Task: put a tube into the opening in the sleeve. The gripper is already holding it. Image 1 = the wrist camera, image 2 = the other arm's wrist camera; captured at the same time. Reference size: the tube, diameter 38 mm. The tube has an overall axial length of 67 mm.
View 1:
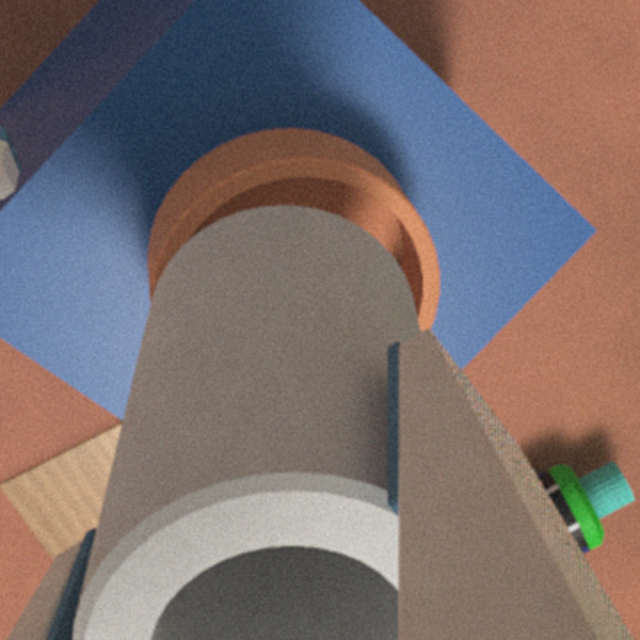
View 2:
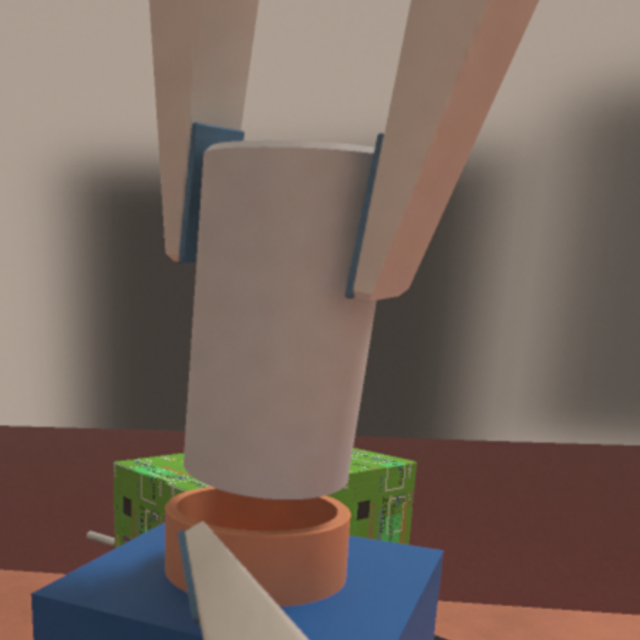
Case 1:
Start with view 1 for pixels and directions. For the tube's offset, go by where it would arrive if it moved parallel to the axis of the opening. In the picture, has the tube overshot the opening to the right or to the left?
It has overshot to the left.
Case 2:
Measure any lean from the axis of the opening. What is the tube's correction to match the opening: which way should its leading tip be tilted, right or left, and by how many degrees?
Left, 7.3 degrees
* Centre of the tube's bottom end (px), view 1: [284, 329]
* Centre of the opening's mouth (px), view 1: [300, 297]
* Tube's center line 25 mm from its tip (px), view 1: [284, 419]
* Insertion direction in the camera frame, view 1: [-0.26, -0.33, 0.91]
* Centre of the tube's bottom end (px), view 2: [264, 468]
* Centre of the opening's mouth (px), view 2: [256, 506]
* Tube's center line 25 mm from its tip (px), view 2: [276, 361]
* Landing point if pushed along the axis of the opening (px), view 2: [262, 510]
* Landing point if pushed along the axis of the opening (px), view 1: [275, 300]
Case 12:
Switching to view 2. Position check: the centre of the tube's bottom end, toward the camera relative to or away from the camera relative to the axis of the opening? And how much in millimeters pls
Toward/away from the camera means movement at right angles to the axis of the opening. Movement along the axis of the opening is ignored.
Toward, 3.4 mm
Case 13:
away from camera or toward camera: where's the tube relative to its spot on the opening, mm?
toward camera, 3.4 mm
